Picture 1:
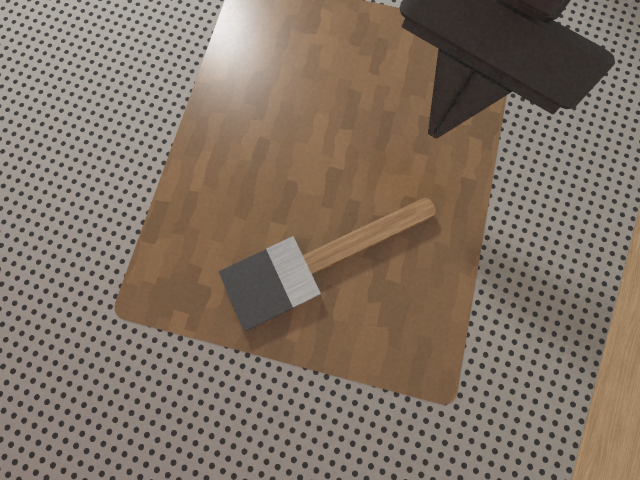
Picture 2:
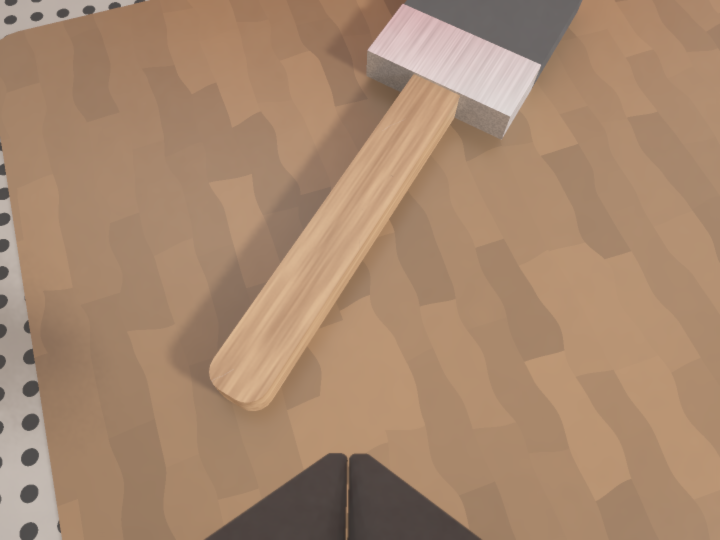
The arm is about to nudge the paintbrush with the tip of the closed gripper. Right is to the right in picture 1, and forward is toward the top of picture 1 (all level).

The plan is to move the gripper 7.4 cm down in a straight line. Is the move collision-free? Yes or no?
No
